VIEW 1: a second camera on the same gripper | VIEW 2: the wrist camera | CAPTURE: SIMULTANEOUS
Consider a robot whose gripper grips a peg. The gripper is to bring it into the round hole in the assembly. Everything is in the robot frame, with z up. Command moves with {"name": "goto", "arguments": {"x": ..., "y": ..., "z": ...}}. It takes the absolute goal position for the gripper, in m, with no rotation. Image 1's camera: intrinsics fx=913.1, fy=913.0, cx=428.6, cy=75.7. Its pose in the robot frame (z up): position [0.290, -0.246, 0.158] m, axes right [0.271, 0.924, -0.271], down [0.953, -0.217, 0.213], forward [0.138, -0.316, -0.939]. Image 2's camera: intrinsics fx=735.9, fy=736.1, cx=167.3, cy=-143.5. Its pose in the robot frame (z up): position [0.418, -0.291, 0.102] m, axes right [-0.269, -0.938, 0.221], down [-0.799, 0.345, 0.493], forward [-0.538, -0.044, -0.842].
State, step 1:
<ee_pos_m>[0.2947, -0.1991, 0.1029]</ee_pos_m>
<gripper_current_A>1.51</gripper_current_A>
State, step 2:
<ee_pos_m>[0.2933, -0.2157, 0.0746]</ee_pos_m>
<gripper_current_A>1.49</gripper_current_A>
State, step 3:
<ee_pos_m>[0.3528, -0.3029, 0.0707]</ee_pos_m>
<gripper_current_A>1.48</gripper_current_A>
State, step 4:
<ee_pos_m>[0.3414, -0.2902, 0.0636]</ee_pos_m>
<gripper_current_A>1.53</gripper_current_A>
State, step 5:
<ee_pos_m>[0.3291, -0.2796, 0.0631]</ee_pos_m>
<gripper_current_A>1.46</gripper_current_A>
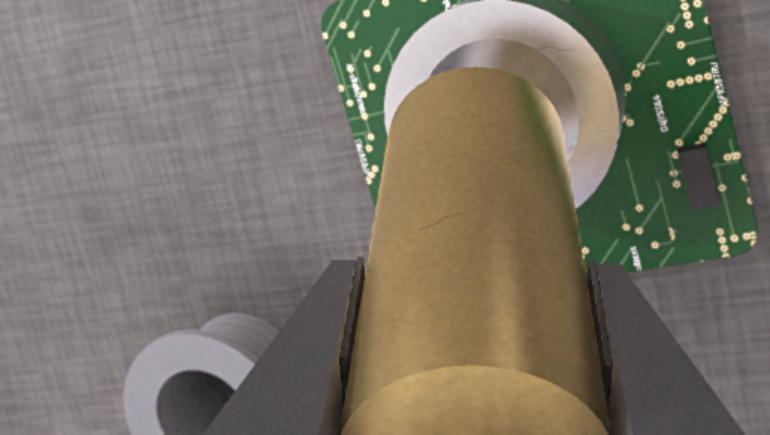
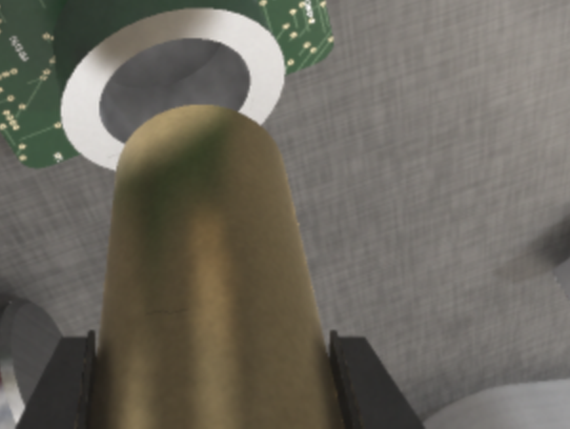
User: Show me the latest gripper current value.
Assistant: 1.46 A

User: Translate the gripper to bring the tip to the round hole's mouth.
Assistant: {"name": "goto", "arguments": {"x": 0.3294, "y": -0.2797, "z": 0.0473}}

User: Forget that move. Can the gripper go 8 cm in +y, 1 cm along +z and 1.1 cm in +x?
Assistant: {"name": "goto", "arguments": {"x": 0.3401, "y": -0.1996, "z": 0.0731}}
